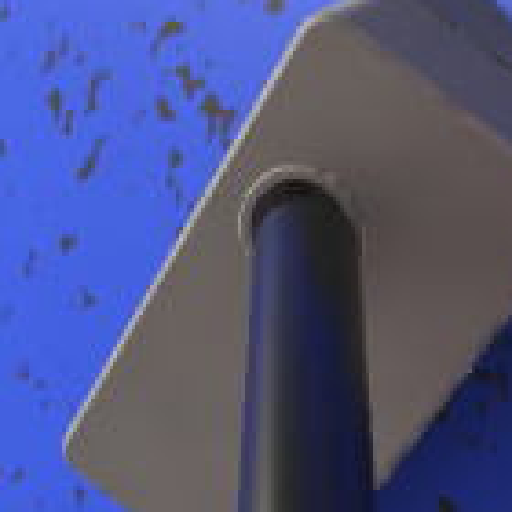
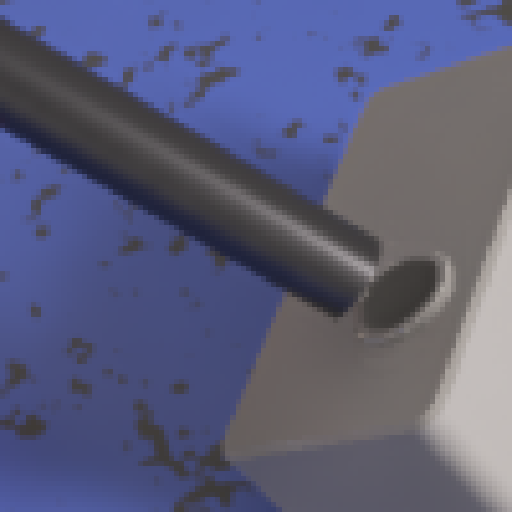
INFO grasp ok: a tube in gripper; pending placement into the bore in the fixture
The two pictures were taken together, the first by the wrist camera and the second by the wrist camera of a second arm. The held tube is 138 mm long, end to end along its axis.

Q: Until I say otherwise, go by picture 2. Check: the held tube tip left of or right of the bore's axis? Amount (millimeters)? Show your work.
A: Tip at (355, 278), bore at (398, 293)
Gap along the axis ≈ 7.1 mm
Pushed straight in, it lands at (379, 306)
Its miss has a component of 22.3 px left
Scale that way ≈ 6.2 px/mm
Offset = 22.3 / 6.2 = 3.6 mm
So: left, 3.6 mm
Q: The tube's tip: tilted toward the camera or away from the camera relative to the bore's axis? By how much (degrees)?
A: toward, 13°
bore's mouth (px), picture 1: (299, 232)
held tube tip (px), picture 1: (306, 249)
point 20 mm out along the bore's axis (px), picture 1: (247, 272)
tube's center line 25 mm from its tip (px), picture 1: (306, 333)
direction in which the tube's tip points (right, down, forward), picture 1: [0.00, -0.61, 0.79]
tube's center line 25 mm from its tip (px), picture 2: (224, 202)
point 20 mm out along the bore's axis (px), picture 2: (328, 213)
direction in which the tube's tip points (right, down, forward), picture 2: [0.85, 0.45, 0.27]
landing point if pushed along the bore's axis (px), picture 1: (323, 235)
